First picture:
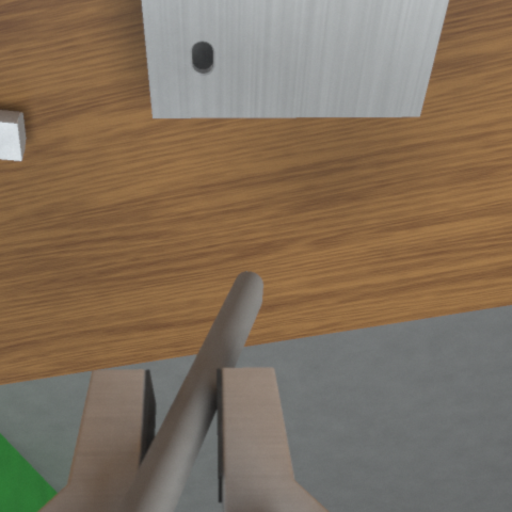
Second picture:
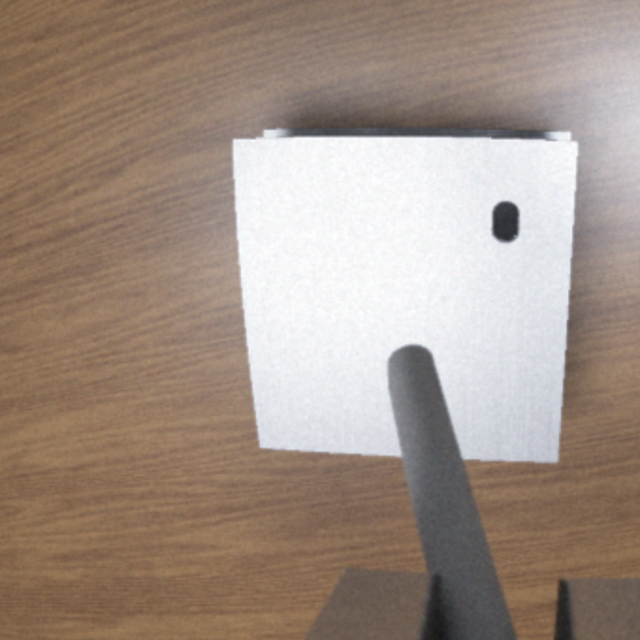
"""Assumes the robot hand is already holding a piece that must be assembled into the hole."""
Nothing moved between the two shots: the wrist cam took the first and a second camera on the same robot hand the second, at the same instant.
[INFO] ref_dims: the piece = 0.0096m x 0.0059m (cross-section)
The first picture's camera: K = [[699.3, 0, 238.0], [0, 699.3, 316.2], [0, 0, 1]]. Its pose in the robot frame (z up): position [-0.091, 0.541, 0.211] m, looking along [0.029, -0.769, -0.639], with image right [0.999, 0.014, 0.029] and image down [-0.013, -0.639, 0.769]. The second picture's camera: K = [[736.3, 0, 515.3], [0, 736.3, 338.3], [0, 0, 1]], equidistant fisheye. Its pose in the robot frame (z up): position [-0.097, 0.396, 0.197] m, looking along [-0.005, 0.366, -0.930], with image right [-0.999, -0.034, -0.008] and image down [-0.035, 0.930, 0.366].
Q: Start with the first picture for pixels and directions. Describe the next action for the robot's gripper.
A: Swing the piece's tail end 16° right and 17° to the far side, pivoting on its tip. Move the piece 9.9 mm left and 0.5 mm to the near side. Then guide it straight in.
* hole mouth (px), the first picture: [202, 58]
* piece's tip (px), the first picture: [248, 291]
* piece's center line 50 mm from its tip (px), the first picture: [170, 461]
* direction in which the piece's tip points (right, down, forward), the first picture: [0.25, -0.53, 0.81]
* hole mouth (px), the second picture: [505, 222]
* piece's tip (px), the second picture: [410, 374]
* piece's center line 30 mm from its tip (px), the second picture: [461, 575]
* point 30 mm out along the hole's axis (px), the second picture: [502, 254]
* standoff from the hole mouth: 89.4 mm
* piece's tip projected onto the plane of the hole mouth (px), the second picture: [464, 219]
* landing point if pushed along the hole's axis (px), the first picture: [237, 59]

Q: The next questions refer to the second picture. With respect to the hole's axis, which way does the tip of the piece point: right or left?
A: left
